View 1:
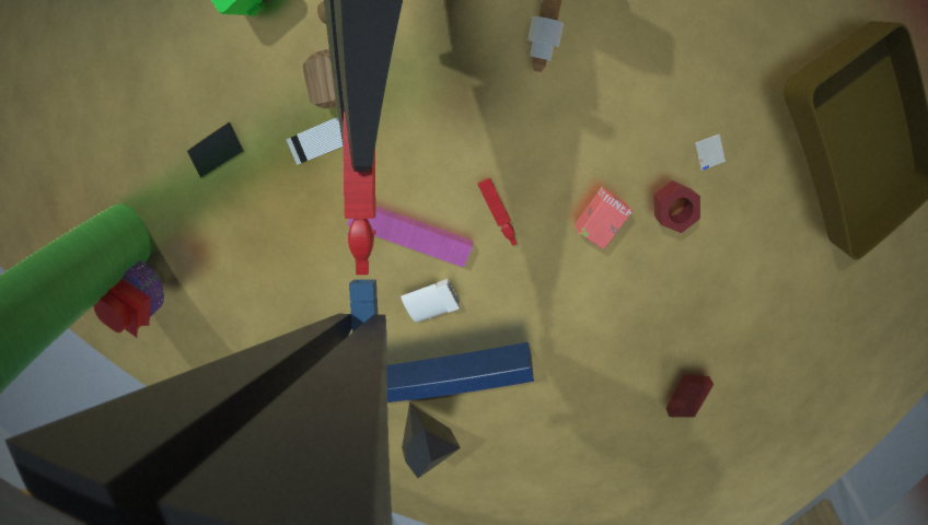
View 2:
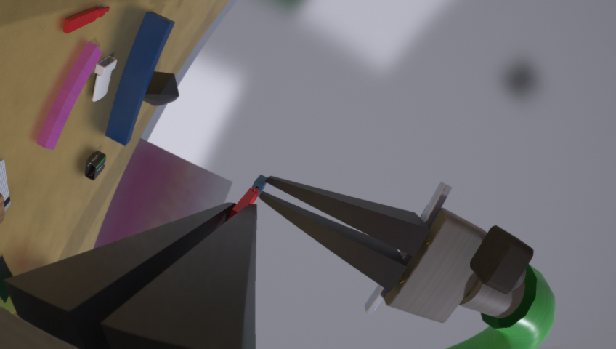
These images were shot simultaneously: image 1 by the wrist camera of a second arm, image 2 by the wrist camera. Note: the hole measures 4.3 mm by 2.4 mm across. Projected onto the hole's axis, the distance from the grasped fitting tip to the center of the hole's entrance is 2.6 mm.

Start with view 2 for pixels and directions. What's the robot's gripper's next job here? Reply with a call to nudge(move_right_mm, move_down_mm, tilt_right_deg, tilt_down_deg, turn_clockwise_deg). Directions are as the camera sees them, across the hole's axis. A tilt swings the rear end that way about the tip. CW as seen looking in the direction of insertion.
nudge(0.0, 0.0, 0, 0, 0)
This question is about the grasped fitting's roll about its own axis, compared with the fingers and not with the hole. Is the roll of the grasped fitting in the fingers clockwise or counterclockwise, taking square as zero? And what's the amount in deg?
Can't tell exactly from this view: somewhere between 50 degrees clockwise and 13 degrees clockwise. I'd look again from closer, or from another side.
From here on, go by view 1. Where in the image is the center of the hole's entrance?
(362, 281)
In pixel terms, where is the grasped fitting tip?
(362, 274)
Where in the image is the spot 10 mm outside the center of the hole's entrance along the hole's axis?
(361, 252)
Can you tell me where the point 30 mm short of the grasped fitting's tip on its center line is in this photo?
(359, 186)
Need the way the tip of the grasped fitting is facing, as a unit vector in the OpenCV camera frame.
[0.00, 0.98, 0.18]
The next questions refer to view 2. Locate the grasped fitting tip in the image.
(255, 190)
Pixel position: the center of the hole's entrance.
(256, 189)
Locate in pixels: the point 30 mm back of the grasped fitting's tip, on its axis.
(244, 204)
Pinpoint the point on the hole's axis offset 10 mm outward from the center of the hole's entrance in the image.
(253, 193)
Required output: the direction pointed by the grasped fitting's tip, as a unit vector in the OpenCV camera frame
[0.01, -0.19, 0.98]
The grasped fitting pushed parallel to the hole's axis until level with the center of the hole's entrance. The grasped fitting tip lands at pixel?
(256, 189)
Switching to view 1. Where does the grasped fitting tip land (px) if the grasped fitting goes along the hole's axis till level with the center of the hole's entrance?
(362, 281)
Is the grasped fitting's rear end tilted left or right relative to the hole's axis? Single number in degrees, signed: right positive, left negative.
0
